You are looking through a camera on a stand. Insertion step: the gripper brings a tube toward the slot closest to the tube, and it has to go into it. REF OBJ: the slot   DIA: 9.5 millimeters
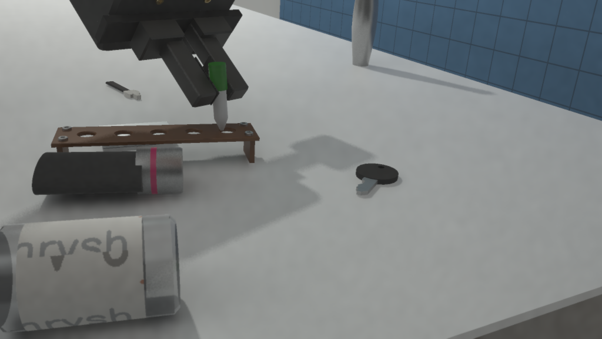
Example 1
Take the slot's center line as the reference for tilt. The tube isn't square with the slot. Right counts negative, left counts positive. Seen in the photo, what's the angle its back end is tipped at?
4.4°
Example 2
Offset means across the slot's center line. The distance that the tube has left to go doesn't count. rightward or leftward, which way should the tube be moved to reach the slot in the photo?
rightward
